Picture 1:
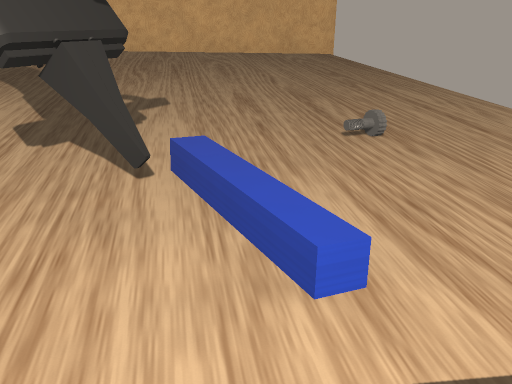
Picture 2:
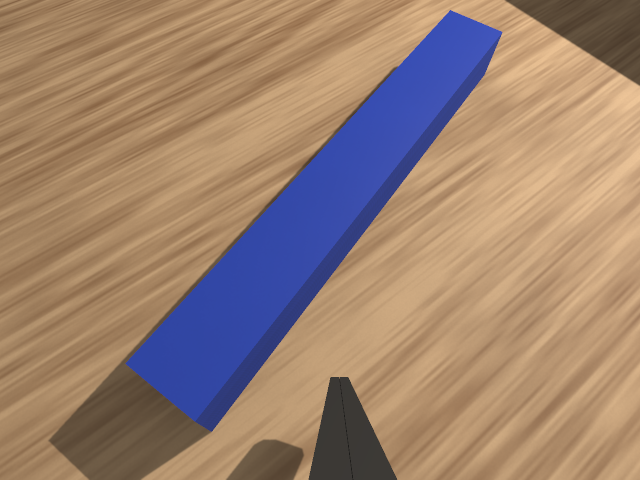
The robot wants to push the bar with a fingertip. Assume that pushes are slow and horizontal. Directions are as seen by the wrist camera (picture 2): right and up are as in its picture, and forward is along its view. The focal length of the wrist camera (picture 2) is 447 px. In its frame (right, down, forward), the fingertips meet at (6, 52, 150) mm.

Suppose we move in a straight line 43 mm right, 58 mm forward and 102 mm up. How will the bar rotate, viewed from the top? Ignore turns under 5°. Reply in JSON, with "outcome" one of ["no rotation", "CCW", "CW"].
{"outcome": "no rotation"}

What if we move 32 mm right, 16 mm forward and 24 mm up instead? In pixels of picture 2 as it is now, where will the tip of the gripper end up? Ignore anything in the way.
(423, 316)

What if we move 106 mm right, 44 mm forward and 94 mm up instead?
(577, 143)

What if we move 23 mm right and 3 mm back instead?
(408, 398)
